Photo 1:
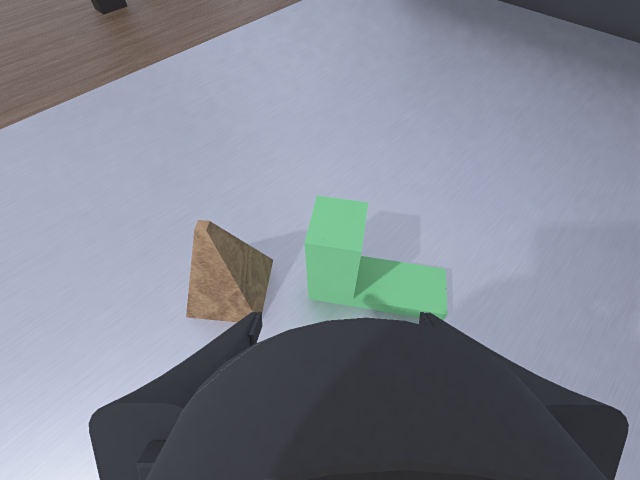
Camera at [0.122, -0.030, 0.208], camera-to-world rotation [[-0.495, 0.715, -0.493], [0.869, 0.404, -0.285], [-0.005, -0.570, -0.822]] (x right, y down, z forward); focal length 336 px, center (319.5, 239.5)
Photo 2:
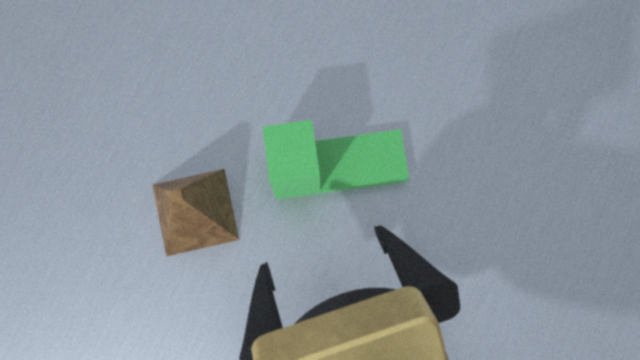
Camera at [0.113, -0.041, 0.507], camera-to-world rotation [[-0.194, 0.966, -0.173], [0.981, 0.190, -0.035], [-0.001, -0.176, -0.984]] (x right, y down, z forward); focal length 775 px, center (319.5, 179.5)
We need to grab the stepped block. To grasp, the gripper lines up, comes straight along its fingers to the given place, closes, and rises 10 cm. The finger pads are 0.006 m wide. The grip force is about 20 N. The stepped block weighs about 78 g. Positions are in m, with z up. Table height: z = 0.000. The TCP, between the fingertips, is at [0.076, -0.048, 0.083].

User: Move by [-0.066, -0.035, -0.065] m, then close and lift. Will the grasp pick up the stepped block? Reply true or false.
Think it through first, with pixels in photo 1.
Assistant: Open fingertips: [291, 249] and [381, 249]
Their height above the table: 0.019 m
Way in: clear.
The fingers overlap it by 0.045 m from their tips.
Width at the pads: 0.032 m
Once gripped, the pads press on it head-on.
Weight: about 78 g
Center of mass: [352, 263]
The pads can hold that.
Answer: true
